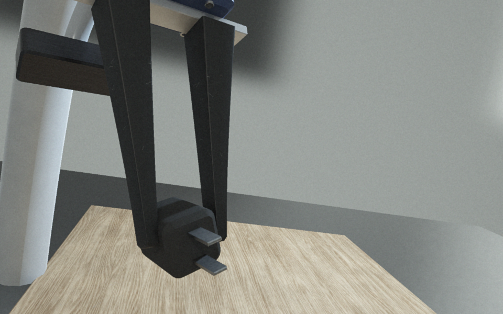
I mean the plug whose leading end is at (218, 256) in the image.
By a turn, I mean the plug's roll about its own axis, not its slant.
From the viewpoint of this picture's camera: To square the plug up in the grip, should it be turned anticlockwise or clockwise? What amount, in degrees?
clockwise, 19°

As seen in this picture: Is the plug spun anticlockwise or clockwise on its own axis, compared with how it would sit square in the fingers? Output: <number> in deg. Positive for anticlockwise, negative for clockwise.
19

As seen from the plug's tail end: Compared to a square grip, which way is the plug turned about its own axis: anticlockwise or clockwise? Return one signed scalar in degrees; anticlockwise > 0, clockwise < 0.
-19

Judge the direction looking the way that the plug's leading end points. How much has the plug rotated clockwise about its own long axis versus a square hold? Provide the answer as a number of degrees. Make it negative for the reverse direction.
19
